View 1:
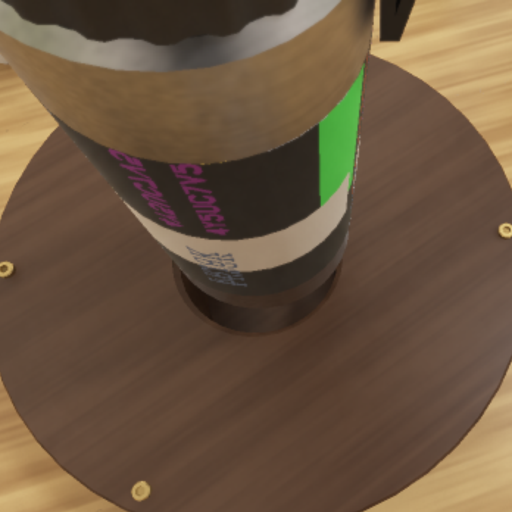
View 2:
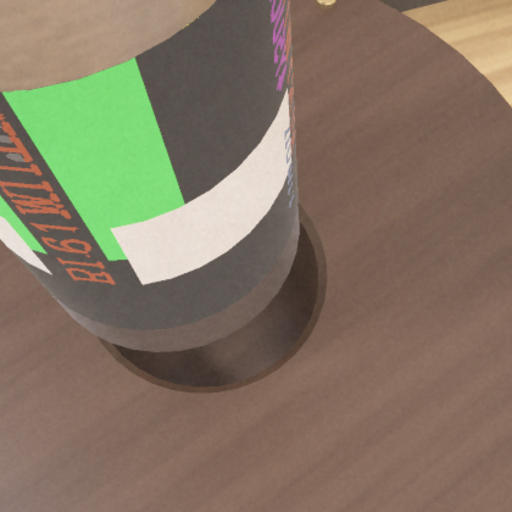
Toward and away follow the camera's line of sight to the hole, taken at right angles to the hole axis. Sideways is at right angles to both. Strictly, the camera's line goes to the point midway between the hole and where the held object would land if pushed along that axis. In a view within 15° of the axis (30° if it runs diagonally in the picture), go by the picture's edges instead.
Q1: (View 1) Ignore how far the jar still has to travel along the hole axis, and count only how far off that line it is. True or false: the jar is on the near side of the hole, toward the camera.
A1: True
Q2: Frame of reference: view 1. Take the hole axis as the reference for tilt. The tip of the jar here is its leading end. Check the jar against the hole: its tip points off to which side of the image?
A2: Left
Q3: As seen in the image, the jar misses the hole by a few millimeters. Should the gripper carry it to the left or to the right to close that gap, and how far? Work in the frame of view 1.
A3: To the left, 5 mm
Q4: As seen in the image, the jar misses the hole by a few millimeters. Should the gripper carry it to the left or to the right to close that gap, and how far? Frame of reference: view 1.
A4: To the left, 5 mm
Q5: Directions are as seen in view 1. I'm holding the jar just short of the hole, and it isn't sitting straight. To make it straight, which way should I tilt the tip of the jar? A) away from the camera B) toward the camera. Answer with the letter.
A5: B
